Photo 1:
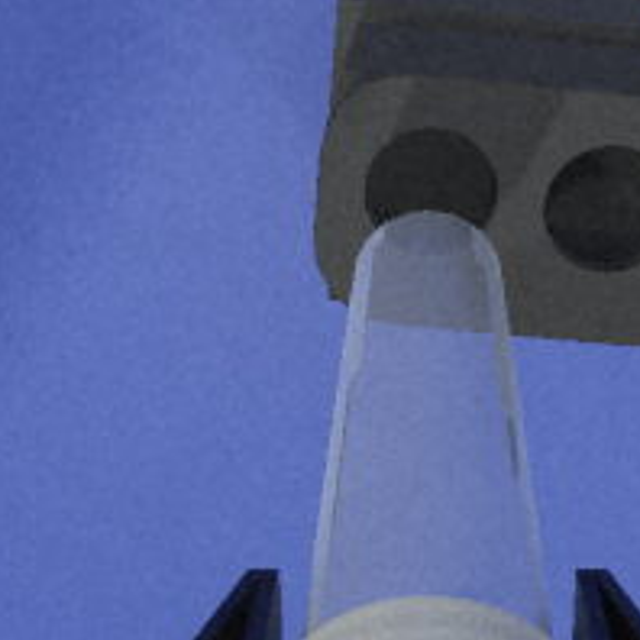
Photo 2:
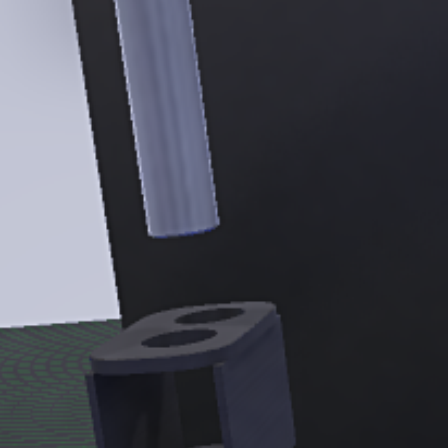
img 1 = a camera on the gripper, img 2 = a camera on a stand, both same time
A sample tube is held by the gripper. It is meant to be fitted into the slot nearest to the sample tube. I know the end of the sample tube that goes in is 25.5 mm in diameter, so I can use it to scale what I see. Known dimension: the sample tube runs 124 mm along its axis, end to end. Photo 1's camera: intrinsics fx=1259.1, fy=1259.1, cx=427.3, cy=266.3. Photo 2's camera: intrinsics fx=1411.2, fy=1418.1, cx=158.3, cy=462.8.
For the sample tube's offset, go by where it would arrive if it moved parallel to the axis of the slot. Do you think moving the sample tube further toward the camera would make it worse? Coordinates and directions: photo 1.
No
